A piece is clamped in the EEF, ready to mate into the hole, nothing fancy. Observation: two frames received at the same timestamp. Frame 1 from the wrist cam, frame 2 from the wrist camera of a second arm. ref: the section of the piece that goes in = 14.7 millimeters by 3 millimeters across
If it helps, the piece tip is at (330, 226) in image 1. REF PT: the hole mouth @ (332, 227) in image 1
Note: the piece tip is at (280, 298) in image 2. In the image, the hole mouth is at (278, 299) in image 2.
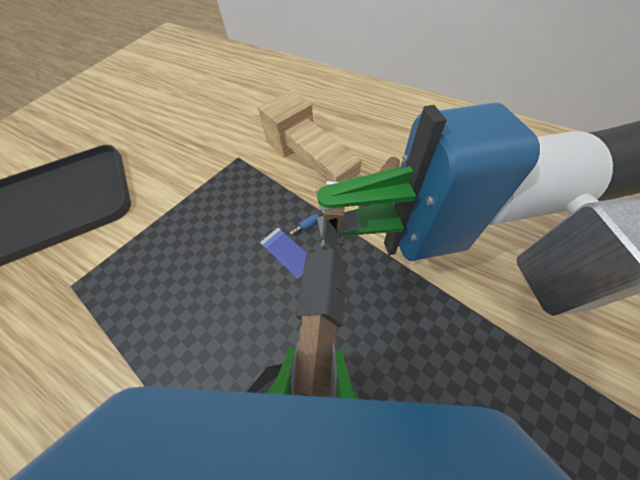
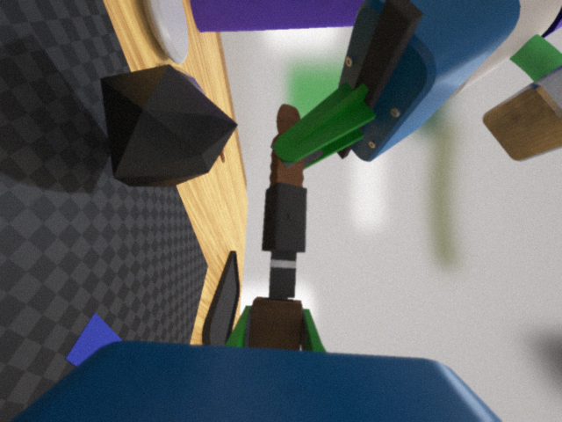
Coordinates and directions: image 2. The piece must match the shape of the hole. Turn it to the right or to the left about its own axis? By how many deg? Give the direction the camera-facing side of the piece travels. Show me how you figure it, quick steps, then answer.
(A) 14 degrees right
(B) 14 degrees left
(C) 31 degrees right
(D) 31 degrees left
Across its tip, its midline runs from (268, 298) to (292, 298)
Matched to the hole, that would run from (267, 297) to (294, 299)
So it's rolled about 31° to the right
Answer: D

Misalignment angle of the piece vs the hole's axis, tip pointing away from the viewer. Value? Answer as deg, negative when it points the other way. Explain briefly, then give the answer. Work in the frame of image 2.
If it were straight, the piece would be seen about 81° from end-on
It's seen about 83° from end-on
Its rear end leans 83 - 81 = 2° away from the viewer, so its tip points toward the viewer
Answer: -2

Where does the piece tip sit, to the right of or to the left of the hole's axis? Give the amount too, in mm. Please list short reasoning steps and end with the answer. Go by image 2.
Tip at (280, 298), hole at (278, 299)
Gap along the axis ≈ 0.5 mm
Pushed straight in, it lands at (280, 299)
Its miss has a component of 2.6 px to the right
Scale that way ≈ 2.08 px/mm
Offset = 2.6 / 2.08 = 1.2 mm
Answer: 1.2 mm right
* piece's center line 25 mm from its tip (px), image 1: (326, 264)
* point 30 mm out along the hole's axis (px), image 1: (329, 272)
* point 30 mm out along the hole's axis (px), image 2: (282, 236)
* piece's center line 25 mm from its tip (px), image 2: (283, 246)
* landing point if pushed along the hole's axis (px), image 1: (330, 225)

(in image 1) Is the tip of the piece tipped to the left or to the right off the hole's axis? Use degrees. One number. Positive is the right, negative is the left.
2

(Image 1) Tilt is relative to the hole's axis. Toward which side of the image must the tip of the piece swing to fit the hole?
Left

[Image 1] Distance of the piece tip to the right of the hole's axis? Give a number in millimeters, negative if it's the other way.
-1.3

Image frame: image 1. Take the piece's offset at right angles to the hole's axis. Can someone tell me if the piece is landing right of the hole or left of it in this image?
It's landing left of it.
